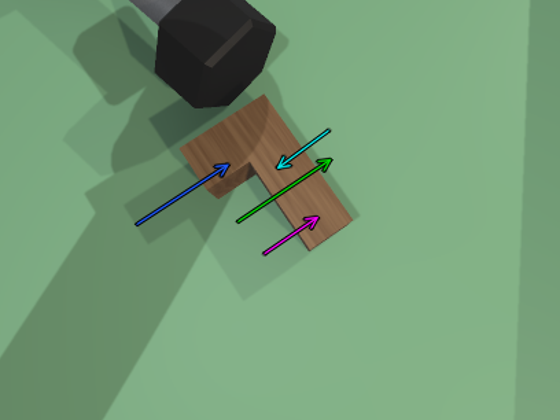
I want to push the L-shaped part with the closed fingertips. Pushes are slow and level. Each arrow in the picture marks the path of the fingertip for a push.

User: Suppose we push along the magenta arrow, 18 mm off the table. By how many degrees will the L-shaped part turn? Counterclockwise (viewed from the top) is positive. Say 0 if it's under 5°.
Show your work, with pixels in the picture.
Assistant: The push goes from (264, 253) to (317, 217).
In the picture, it goes mostly right.
The center of mass is at (270, 172).
The push's line passes below the center of mass.
Pushing right, below the center of mass, turns it counterclockwise.
Answer: 23
